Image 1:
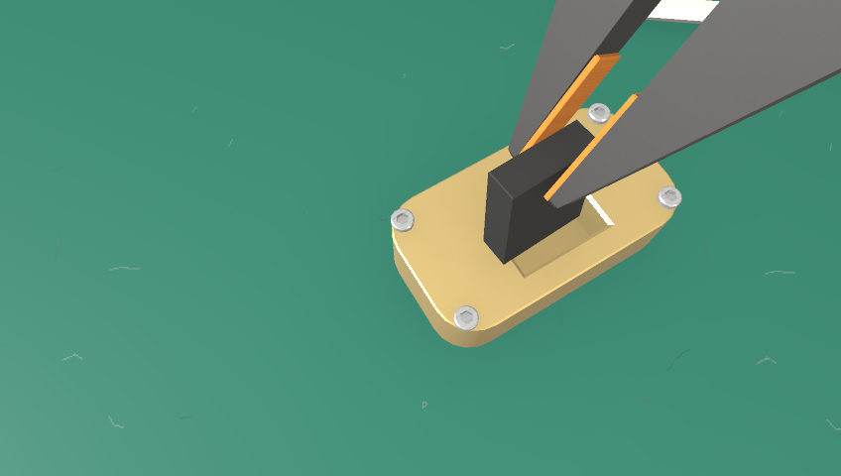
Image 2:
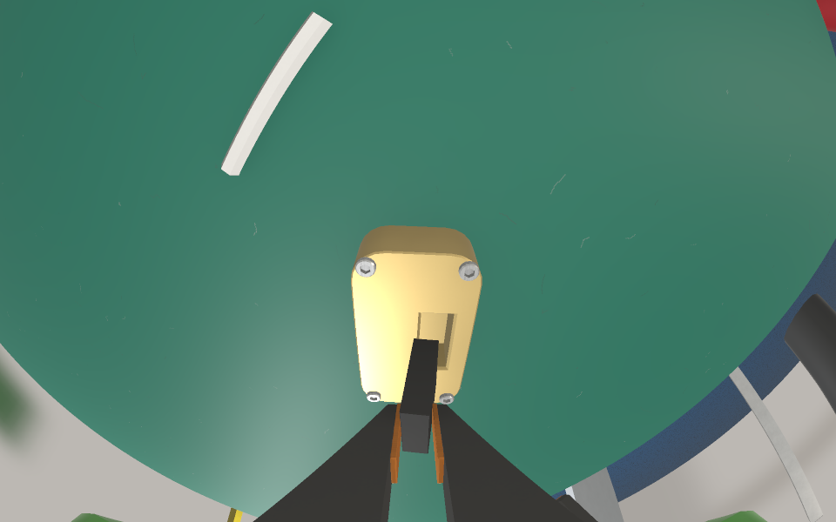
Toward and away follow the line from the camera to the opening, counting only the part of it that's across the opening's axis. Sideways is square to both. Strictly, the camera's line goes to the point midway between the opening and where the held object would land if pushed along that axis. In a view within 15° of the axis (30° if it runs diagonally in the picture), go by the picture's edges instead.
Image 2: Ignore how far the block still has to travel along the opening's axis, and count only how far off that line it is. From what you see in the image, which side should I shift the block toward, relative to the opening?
The right
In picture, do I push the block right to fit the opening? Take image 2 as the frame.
Yes
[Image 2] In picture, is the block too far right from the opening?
No
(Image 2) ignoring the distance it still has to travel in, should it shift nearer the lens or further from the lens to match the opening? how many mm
nearer the lens, 6.5 mm
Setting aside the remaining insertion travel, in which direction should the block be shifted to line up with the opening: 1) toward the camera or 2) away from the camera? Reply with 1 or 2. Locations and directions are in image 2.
1
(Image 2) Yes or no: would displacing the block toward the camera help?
Yes
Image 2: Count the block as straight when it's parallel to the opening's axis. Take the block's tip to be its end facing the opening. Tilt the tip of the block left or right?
Left
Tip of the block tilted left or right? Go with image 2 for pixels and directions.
Right
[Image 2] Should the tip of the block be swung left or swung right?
It should be swung left.
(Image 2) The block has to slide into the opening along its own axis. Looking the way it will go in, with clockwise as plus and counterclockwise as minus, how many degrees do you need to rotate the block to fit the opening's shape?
+2.8°
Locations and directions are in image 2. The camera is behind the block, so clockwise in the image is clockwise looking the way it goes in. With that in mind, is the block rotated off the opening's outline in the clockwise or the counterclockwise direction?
It's rotated off in the counterclockwise direction.
